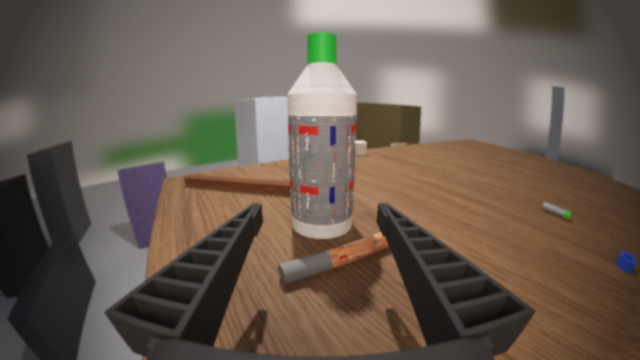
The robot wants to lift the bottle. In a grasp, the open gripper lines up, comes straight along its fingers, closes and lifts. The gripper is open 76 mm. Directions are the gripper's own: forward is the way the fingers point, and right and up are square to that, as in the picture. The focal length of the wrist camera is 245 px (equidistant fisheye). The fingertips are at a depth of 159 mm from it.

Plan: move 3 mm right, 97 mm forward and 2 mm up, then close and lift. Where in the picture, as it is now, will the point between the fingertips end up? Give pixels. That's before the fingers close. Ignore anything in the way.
(322, 169)

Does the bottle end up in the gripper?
Yes.
